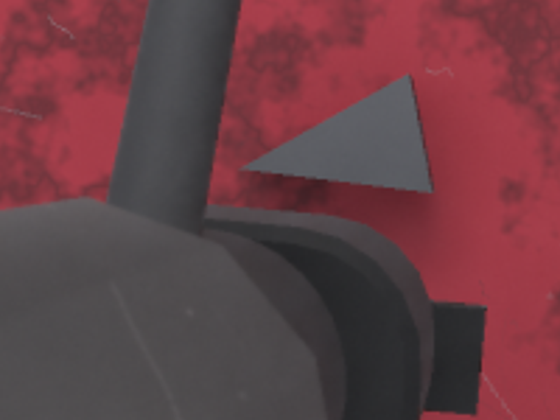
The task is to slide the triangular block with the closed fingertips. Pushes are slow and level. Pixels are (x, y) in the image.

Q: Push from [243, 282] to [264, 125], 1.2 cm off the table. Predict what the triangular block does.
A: It slides, and turns clockwise by about 35° (seen from above).
